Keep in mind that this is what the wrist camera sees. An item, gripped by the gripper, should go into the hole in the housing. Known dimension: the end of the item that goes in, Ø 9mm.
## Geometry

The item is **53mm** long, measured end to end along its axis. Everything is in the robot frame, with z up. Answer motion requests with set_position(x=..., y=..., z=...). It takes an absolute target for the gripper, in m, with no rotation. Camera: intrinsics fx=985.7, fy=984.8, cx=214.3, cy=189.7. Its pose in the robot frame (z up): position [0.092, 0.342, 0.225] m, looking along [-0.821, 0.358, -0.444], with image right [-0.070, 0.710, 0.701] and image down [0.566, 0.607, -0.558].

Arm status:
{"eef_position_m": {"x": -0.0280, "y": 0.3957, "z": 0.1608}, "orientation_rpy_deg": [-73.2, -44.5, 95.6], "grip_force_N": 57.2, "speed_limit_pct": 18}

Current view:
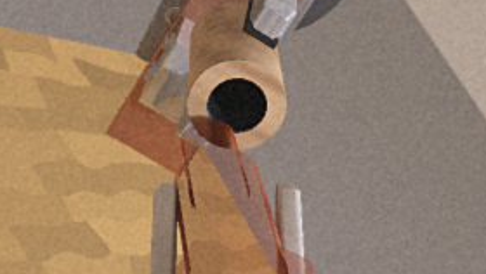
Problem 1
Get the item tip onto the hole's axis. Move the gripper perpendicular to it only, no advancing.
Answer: set_position(x=-0.0289, y=0.3948, z=0.1683)

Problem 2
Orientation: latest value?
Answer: [-73.2, -44.5, 95.6]
